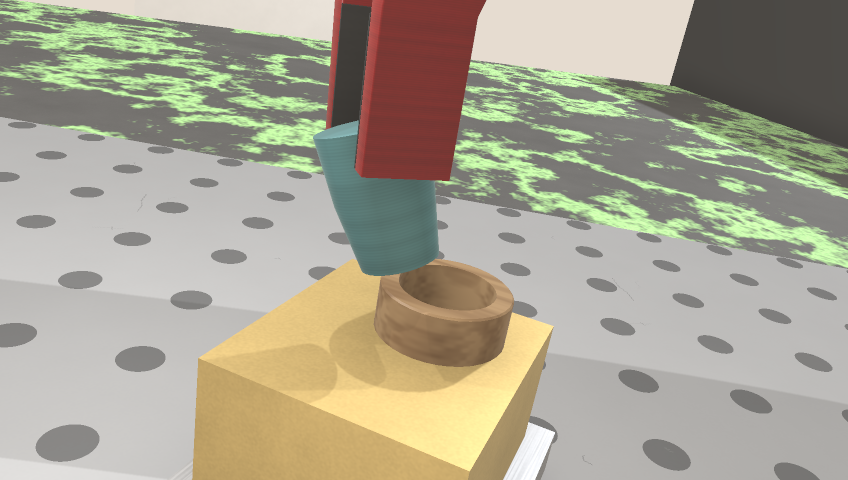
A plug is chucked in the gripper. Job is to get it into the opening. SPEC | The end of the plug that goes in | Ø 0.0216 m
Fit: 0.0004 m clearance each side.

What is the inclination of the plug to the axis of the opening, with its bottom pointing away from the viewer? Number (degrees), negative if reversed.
-3

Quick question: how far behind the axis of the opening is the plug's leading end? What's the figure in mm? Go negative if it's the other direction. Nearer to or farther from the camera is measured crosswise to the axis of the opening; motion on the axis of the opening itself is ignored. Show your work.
Bottom at (400, 260), opening at (447, 286)
Gap along the axis ≈ 6.8 mm
Pushed straight in, it lands at (395, 288)
Its miss has a component of 11.1 px toward the viewer
Scale that way ≈ 1.94 px/mm
Offset = 11.1 / 1.94 = 5.7 mm
Answer: -5.7

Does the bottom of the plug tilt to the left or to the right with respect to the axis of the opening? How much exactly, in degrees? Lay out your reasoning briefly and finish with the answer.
Bottom at (400, 260)
10 mm back along its center line: (389, 216)
If it were straight, that would be at (407, 216)
The difference has a component of 17.5 px to the left
At about 4.76 px/mm, that's 17.5 / 4.76 = 3.7 mm
Its top leans asin(3.7 / 10) = 22° that way, so its bottom points to the right
Answer: right, 22°

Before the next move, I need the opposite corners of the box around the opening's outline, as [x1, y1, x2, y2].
[398, 264, 496, 310]

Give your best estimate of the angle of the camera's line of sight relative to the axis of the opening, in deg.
65°

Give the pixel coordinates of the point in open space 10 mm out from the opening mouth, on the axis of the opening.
(455, 245)

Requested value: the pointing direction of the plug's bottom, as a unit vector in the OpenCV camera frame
[0.21, 0.93, 0.29]
